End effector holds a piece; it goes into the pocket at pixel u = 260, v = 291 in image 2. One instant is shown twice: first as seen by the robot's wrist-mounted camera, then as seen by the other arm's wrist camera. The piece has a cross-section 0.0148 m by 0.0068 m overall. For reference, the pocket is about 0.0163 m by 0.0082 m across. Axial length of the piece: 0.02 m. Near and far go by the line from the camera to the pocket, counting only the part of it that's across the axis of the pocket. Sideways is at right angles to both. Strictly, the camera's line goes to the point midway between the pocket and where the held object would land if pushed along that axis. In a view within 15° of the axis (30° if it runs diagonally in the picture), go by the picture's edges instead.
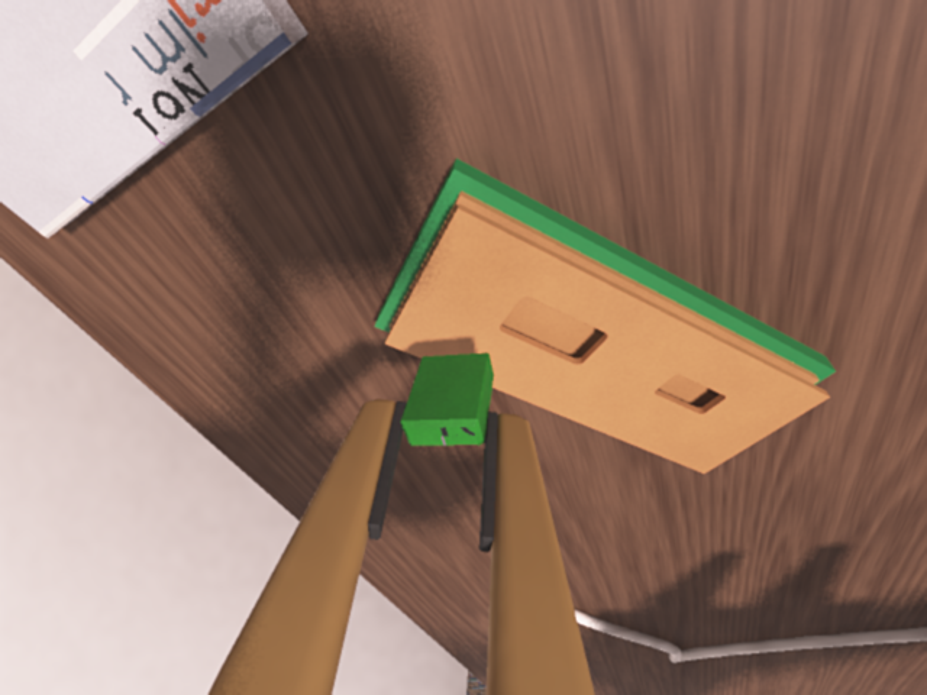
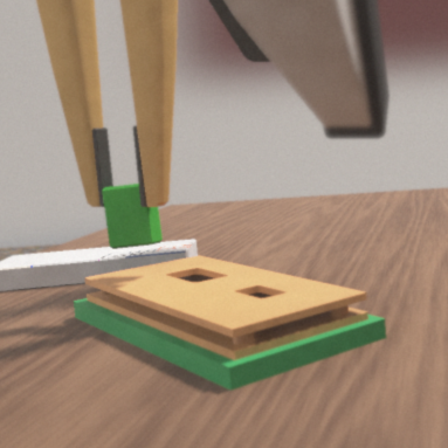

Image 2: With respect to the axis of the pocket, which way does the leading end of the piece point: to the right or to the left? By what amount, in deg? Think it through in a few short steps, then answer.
Leading end at [136, 246]
20 mm back along its center line: [128, 185]
If it were straight, that would be at [130, 185]
The difference has a component of 2.1 px to the left
At about 3.38 px/mm, that's 2.1 / 3.38 = 0.6 mm
Its rear end leans asin(0.6 / 20) = 2° that way, so its leading end points to the right
=> 2° right
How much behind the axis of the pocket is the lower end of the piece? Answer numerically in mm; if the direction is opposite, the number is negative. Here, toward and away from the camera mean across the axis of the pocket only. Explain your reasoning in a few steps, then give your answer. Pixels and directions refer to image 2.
Image 2: leading end at [136, 246], pocket at [260, 291]
Image 1: leading end at [458, 363], pocket at [690, 395]
Let g be the gap along the axis, d the offset away from image 2's camera, and s the offset to the right in image 2
s ≈ -33.6 mm
In image 2 it looks 19.6 mm out along the axis: 0.98 g + 0.22 d + 0.02 s = 19.6
In image 1 it looks -19.0 mm out along the axis: 0.77 g - 0.62 d - 0.11 s = -19.0
Solving: g = 9.7 mm, d = 48.7 mm
=> 48.7
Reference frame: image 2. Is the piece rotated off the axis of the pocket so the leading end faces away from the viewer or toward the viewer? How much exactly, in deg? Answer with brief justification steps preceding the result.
If it were straight, the piece would be seen about 82° from end-on
It's seen about 86° from end-on
Its rear end leans 86 - 82 = 4° away from the viewer, so its leading end points toward the viewer
=> 4° toward
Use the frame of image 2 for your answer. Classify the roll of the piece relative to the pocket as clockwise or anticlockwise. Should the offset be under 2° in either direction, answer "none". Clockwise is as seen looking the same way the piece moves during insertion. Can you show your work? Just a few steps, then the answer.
Across its leading end, its midline runs from [117, 248] to [156, 243]
Matched to the pocket, that would run from [128, 246] to [144, 246]
So it's rolled about 39° anticlockwise
=> Anticlockwise
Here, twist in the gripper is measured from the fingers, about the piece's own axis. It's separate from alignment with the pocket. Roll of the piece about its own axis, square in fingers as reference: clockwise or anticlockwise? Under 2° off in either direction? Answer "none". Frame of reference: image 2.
Anticlockwise
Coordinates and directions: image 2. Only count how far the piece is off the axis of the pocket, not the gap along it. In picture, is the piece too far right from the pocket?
No
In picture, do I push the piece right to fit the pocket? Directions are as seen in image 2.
Yes
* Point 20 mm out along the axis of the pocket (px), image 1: [715, 463]
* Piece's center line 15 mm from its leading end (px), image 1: [446, 415]
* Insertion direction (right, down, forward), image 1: [0.08, -0.67, 0.73]
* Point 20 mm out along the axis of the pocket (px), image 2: [253, 222]
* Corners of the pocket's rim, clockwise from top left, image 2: [232, 291], [258, 285], [288, 292], [261, 299]
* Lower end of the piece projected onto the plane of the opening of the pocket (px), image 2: [139, 275]
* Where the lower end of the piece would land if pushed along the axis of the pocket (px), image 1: [462, 334]
